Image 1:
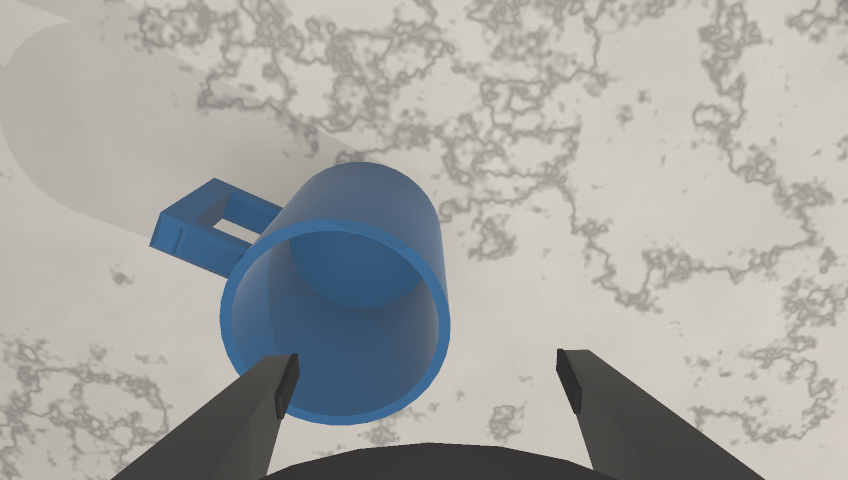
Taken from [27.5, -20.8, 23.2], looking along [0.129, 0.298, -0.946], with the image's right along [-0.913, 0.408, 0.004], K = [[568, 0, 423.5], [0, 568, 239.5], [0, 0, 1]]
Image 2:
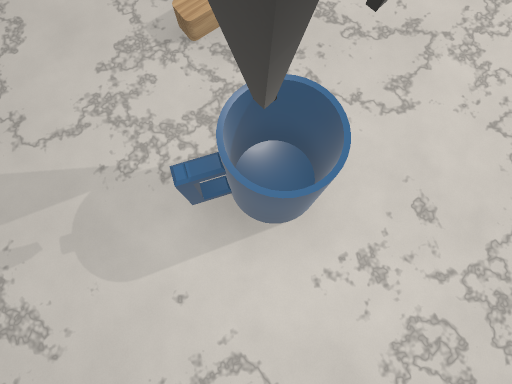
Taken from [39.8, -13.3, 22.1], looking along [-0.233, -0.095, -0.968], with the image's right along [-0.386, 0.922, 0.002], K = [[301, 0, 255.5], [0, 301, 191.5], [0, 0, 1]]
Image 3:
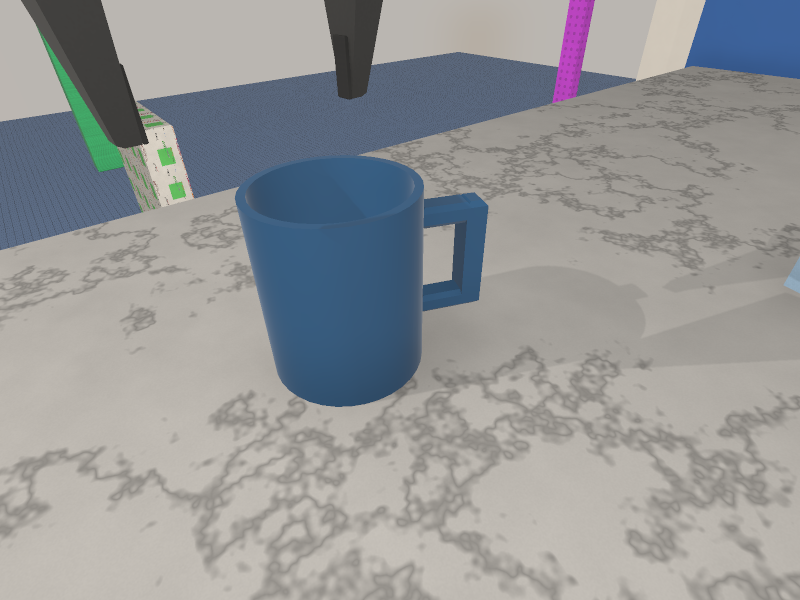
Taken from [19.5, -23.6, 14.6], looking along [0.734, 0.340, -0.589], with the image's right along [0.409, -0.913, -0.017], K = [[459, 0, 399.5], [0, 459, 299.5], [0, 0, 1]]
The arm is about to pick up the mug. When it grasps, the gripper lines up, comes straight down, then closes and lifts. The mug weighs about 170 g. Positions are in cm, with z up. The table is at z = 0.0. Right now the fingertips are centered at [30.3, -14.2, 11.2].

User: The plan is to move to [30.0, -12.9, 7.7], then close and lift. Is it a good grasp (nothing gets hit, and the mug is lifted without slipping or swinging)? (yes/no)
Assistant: yes

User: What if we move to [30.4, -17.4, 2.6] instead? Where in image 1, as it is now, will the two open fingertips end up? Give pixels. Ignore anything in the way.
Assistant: [301, 170] and [470, 167]
